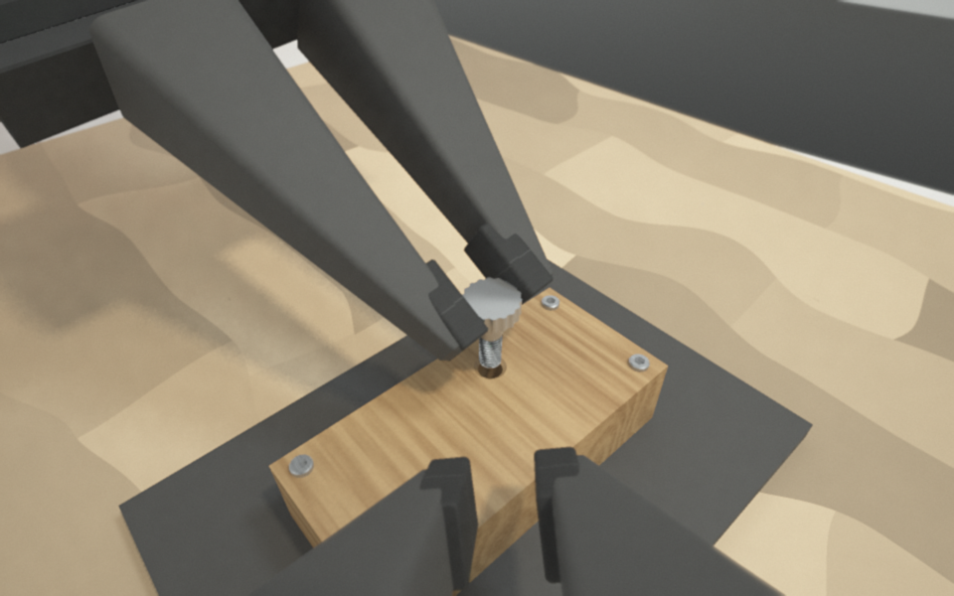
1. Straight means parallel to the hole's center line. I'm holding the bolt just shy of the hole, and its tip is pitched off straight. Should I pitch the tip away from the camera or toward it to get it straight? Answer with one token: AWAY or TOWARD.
TOWARD

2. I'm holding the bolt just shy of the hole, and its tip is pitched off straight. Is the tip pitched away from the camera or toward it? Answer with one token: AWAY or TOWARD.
AWAY
